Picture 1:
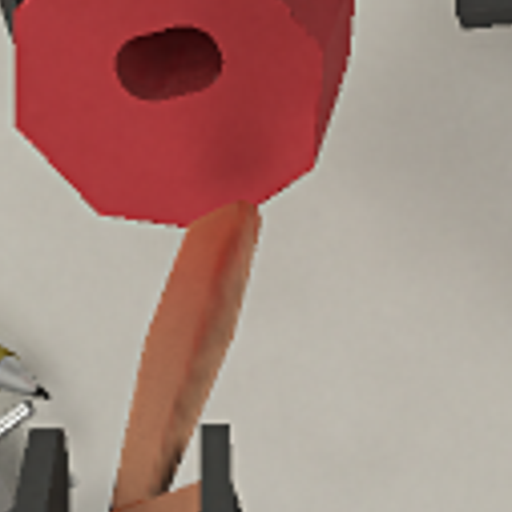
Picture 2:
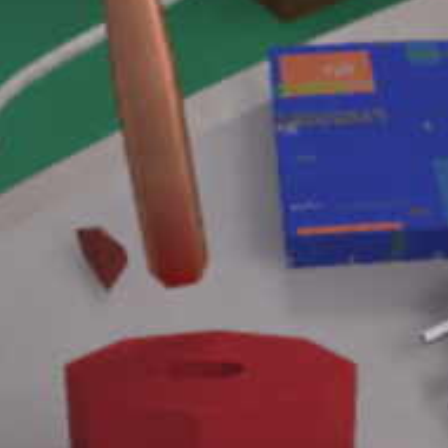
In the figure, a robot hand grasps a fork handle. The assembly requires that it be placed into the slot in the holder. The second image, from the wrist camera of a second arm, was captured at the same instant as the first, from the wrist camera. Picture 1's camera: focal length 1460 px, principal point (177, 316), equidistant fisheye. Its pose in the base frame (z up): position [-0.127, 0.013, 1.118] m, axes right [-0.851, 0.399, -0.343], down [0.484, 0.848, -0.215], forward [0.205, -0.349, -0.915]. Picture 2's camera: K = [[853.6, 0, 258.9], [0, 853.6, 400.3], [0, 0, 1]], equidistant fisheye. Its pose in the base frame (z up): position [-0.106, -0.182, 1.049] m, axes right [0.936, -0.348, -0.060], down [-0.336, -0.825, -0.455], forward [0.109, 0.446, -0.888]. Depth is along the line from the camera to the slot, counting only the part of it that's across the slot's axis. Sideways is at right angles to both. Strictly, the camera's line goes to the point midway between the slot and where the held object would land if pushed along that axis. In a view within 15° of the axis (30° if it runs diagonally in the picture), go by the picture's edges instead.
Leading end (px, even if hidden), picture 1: (226, 219)
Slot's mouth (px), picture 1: (168, 64)
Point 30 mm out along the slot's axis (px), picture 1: (119, 144)
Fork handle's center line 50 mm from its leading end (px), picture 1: (185, 348)
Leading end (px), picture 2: (182, 283)
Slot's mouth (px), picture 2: (194, 368)
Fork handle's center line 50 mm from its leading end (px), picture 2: (139, 44)
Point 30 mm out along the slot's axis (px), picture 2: (191, 205)
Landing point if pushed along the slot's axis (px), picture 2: (183, 337)
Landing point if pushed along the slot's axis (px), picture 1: (239, 186)
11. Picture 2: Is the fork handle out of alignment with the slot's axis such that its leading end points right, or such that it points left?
Right
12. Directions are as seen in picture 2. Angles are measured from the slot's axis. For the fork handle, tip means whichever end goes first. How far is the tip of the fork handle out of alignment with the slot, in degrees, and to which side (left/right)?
9 degrees, right
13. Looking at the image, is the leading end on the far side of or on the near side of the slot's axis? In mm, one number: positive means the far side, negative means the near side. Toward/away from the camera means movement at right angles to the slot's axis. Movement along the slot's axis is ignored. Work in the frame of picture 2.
24
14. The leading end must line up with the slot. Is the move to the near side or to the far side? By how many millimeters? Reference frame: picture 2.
Near side, 24 mm
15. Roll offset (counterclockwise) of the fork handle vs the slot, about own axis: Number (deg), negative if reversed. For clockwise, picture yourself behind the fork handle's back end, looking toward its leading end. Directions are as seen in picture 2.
10
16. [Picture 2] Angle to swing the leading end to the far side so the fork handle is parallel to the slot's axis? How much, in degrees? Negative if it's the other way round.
-7
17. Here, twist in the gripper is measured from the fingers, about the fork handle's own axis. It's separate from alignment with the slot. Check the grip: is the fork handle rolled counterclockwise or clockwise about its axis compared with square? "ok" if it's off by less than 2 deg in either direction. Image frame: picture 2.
Counterclockwise
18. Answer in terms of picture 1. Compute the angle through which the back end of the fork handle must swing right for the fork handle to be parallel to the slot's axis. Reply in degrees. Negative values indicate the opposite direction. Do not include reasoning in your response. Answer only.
-1
